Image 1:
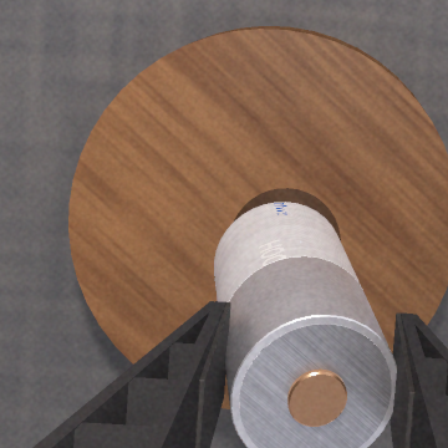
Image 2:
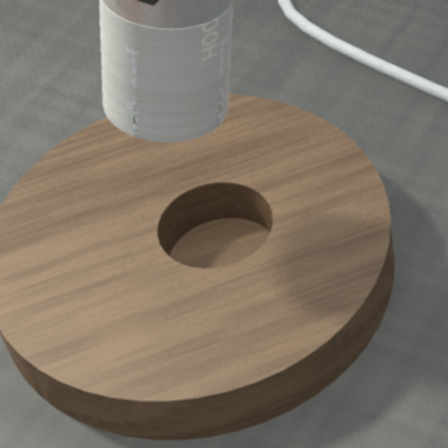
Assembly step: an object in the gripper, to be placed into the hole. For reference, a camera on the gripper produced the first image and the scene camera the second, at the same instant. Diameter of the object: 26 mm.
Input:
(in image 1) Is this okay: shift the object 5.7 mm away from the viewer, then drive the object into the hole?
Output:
No. Swing the object's tail end 11 deg to the left and 5 deg toward the viewer, pivoting on its tip. Then make that move, and slide it straight in.
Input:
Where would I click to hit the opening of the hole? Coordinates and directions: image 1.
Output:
(285, 243)
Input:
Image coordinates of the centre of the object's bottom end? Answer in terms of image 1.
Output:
(278, 262)
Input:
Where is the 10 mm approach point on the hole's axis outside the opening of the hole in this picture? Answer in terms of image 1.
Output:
(282, 255)
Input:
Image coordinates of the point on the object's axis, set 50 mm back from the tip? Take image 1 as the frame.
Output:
(316, 395)
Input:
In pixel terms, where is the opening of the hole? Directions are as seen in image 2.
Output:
(215, 224)
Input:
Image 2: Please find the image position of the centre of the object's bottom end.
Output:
(166, 105)
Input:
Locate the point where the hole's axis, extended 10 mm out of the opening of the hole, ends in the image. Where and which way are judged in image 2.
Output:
(207, 194)
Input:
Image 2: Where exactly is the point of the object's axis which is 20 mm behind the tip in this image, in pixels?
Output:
(166, 24)
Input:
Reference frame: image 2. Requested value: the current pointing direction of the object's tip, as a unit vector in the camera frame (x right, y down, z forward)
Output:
[-0.12, 0.72, 0.68]
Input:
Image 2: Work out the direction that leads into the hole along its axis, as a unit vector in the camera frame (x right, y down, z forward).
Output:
[0.06, 0.64, 0.76]
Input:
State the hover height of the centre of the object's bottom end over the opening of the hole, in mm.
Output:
34.4 mm
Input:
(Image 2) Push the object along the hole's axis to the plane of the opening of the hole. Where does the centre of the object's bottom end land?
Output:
(194, 215)
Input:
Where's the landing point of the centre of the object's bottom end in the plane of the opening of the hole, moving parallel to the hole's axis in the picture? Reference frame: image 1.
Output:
(288, 219)
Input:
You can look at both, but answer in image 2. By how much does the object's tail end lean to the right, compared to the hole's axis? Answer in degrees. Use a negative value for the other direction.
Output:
12
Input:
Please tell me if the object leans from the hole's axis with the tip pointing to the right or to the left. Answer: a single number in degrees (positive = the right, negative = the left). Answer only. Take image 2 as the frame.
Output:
-12
